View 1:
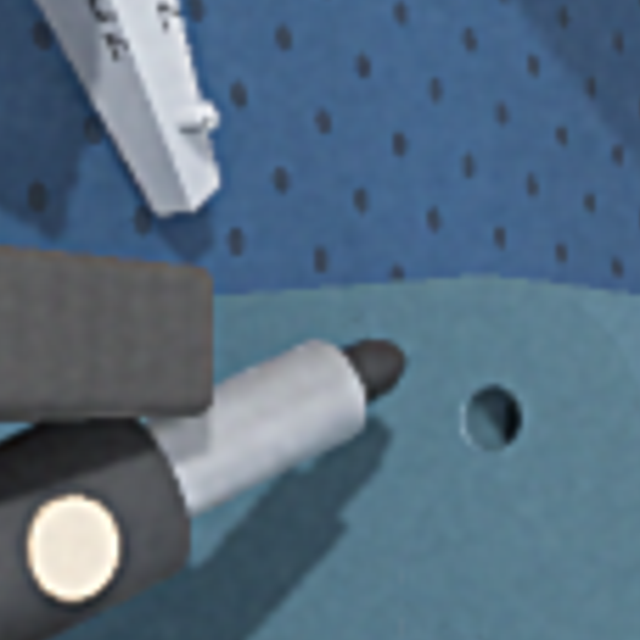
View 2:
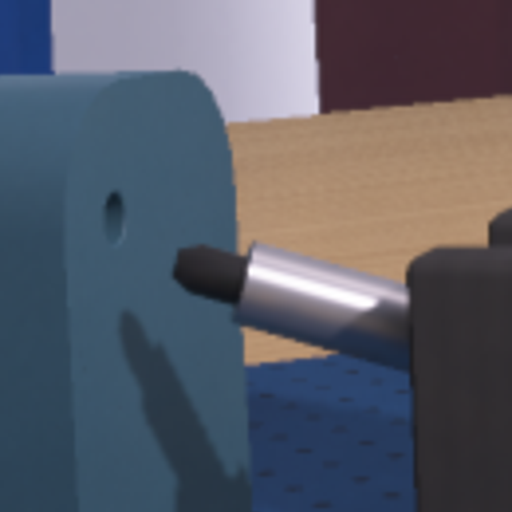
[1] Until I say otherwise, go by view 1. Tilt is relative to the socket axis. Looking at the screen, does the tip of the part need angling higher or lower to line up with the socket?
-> Lower
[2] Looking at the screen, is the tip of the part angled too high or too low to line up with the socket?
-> Too high
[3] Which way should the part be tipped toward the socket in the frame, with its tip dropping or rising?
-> dropping
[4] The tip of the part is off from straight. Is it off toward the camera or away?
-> toward
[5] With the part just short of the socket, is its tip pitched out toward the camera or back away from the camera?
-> Out toward the camera
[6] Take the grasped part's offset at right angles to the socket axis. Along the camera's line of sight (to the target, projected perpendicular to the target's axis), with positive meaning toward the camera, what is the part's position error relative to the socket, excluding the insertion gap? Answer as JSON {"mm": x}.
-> {"mm": -3.5}
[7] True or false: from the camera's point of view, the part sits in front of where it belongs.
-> False
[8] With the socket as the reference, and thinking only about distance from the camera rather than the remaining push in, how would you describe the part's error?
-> Further from the camera than the target
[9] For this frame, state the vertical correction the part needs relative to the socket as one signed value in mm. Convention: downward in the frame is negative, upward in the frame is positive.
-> -3.8 mm
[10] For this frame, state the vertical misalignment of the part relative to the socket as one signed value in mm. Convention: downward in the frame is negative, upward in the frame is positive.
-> +3.8 mm
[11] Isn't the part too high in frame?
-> Yes
